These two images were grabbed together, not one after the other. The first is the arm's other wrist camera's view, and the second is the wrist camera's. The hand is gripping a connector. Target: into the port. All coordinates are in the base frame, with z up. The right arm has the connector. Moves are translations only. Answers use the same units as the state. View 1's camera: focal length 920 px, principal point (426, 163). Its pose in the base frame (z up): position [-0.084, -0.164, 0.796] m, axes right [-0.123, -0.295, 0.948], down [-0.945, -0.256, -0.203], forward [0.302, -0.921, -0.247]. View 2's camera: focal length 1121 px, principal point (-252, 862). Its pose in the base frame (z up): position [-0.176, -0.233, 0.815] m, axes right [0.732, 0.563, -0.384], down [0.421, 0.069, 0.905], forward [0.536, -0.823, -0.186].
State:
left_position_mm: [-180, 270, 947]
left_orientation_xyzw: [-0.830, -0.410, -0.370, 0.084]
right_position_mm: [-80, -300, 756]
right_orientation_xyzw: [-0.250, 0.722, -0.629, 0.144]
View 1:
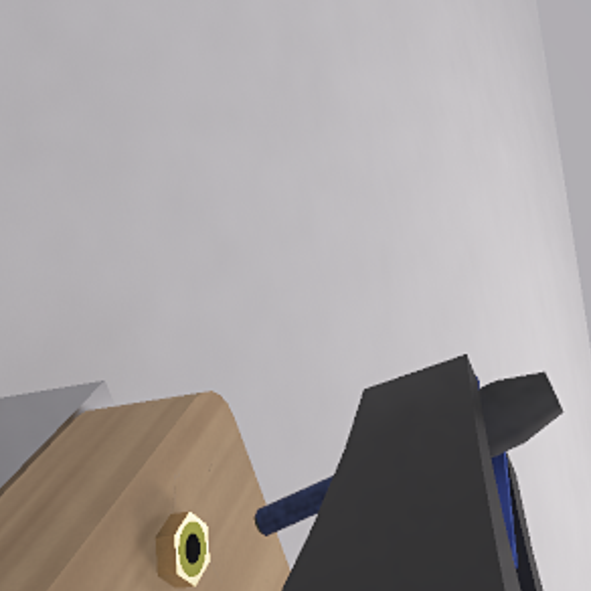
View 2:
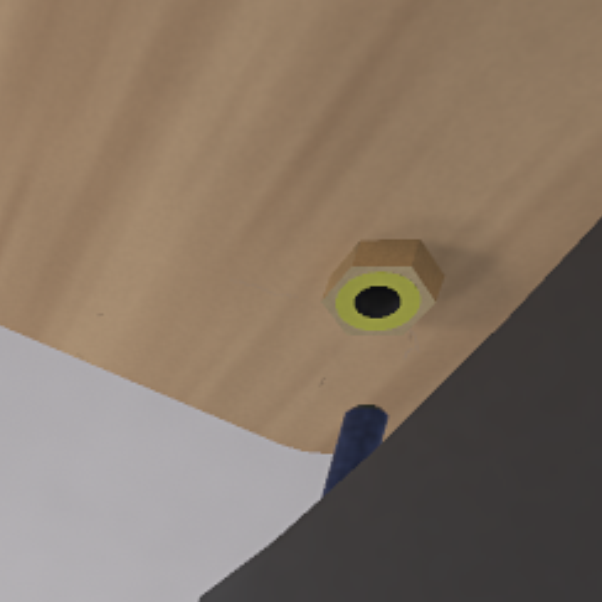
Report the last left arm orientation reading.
[-0.830, -0.410, -0.370, 0.084]
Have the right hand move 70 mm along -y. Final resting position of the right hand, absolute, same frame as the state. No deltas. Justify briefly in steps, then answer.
Now at [-80, -300, 756]
Move by [0, -70, 0]
x: -80 + 0 = -80
y: -300 - 70 = -370
z: 756 + 0 = 756
Answer: [-80, -370, 756]
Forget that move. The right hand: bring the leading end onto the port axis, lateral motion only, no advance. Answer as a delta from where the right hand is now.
[-2, -1, 0]
